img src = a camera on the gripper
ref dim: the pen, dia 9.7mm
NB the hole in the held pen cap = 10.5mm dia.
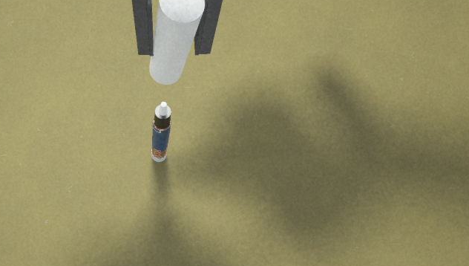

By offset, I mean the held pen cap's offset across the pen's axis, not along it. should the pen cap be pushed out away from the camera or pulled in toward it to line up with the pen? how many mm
pulled in toward the camera, 3.9 mm
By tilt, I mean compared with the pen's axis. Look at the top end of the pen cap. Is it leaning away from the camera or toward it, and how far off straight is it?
Toward the camera, 4 degrees
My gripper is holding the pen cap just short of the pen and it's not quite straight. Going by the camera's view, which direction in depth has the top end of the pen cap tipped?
Toward the camera
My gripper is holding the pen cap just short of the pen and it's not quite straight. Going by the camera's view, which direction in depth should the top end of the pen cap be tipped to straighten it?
Away from the camera
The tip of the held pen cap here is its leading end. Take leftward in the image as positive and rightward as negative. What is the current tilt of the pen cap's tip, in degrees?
4°
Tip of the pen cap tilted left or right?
Left
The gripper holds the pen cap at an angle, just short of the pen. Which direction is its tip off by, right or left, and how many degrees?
Left, 4 degrees
